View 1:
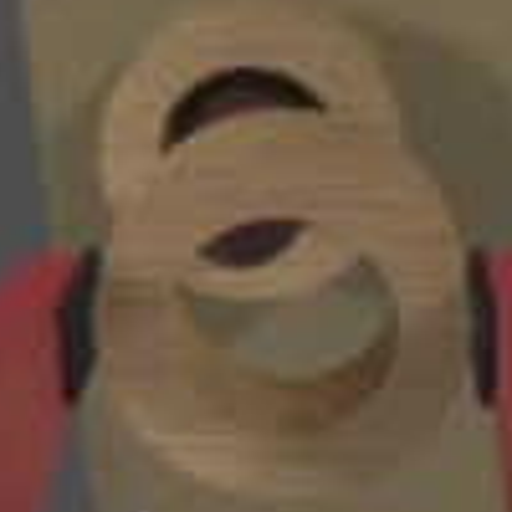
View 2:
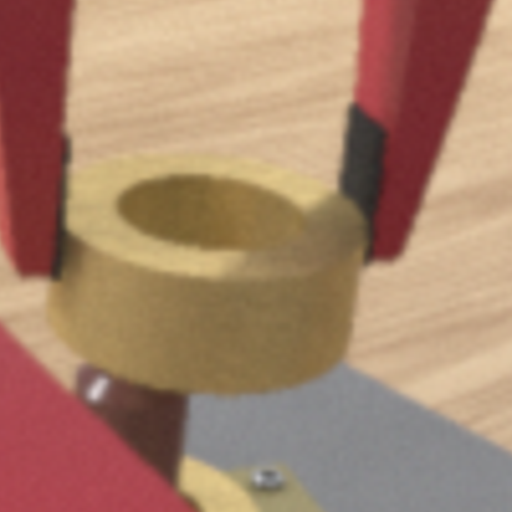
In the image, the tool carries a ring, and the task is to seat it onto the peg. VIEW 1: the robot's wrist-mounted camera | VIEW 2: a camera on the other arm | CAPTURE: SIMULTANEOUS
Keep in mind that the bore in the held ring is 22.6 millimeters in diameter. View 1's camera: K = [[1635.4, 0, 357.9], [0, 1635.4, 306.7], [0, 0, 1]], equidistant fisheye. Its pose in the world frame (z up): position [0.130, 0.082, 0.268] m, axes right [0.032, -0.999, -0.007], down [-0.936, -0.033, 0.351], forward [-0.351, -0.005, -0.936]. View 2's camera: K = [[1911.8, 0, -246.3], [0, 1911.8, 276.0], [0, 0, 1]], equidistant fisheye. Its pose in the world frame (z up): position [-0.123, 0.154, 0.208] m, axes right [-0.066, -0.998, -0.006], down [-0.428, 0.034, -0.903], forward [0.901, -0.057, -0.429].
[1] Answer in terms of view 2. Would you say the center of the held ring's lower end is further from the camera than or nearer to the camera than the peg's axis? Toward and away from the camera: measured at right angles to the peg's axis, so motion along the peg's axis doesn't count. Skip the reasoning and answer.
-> Nearer
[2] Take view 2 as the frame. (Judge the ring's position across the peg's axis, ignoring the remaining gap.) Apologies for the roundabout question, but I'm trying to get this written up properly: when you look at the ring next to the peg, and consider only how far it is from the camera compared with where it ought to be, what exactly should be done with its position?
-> Move it farther from the camera
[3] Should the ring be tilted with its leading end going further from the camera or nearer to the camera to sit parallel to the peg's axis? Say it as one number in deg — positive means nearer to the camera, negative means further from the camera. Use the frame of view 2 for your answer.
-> 0
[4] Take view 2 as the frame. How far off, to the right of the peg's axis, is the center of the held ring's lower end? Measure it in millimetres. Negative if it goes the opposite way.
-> 7.3
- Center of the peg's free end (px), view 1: (236, 210)
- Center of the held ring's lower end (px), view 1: (287, 279)
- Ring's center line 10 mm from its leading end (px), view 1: (283, 313)
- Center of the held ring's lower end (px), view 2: (198, 322)
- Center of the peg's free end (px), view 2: (134, 365)
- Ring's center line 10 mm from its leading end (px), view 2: (207, 245)
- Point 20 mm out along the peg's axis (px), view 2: (147, 216)
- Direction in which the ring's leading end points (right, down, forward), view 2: [0.00, 0.90, 0.43]
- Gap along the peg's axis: 8.1 mm
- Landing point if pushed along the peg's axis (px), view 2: (192, 382)
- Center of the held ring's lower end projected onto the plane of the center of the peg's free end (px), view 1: (291, 254)
